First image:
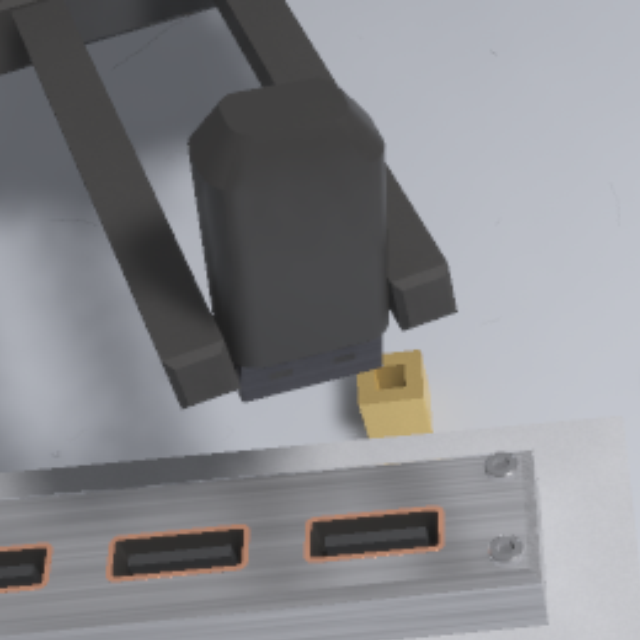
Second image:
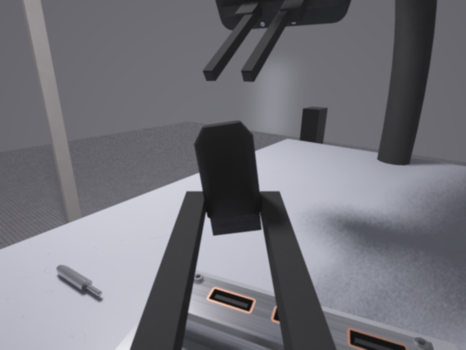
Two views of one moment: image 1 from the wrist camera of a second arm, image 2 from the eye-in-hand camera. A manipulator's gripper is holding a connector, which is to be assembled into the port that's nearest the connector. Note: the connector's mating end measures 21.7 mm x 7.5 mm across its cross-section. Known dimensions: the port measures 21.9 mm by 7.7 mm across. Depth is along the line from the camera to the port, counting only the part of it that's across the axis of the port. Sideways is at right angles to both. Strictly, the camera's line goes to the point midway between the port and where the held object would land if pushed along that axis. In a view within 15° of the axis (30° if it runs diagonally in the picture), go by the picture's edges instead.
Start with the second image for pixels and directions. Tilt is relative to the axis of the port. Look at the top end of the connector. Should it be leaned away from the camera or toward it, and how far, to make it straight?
Toward the camera, 2 degrees

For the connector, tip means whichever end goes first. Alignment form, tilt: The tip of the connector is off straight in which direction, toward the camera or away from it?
The tip is off straight by 2° toward the camera.

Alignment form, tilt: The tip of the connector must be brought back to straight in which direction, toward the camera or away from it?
The tip must be brought back 2° away from the camera.

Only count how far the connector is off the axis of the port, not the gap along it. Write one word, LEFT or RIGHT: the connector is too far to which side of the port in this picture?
RIGHT

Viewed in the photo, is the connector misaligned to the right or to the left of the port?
Right

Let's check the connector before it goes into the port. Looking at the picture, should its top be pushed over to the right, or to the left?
Right

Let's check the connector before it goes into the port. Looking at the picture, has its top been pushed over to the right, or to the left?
Left

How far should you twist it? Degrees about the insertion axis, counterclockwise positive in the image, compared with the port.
-21

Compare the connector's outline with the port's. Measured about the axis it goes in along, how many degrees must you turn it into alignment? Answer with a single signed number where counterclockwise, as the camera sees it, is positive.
-21 degrees

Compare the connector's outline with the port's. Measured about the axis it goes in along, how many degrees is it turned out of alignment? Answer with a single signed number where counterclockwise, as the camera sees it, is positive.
+21 degrees

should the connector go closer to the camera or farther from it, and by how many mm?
farther from the camera, 1.5 mm

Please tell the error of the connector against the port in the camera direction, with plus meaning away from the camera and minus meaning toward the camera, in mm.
-1.5 mm
